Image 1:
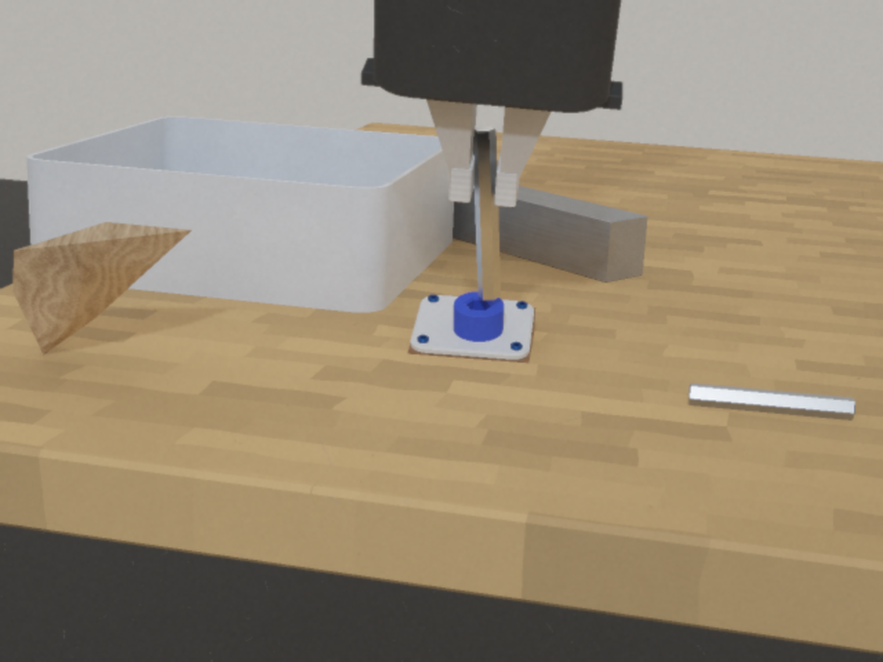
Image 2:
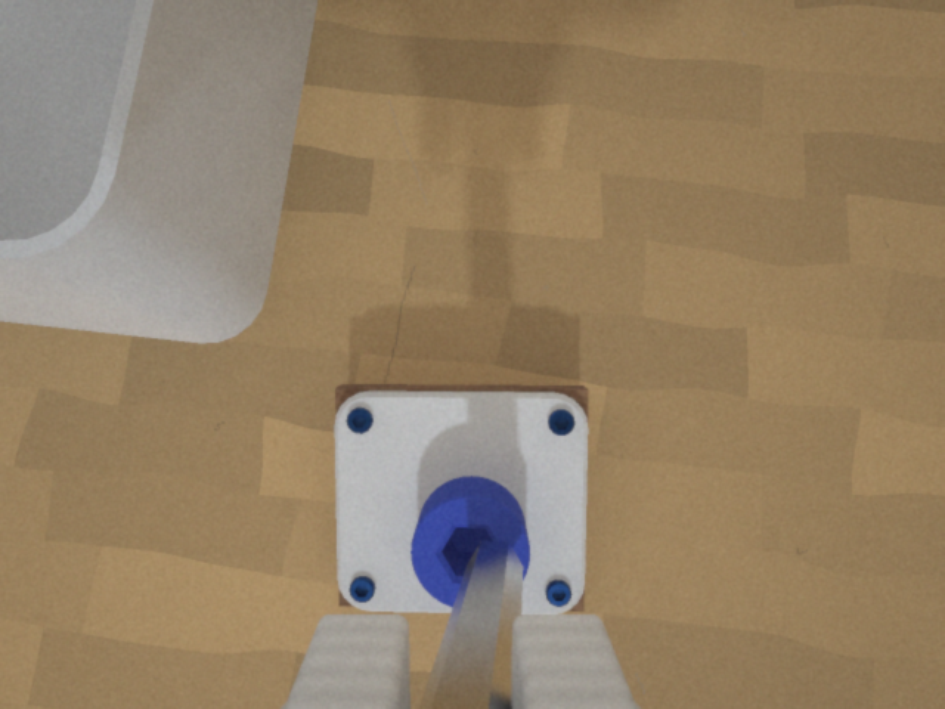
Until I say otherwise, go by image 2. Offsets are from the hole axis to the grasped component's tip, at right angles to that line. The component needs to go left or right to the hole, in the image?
Left
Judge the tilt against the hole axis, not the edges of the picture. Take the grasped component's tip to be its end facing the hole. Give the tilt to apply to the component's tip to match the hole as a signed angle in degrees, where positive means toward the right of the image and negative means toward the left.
-4.3°
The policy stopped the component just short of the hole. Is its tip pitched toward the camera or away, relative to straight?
Its tip is pitched away from the camera.
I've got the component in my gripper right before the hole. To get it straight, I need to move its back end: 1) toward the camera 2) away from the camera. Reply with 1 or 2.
2
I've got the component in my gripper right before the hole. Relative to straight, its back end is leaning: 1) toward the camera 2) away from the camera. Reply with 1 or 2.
1
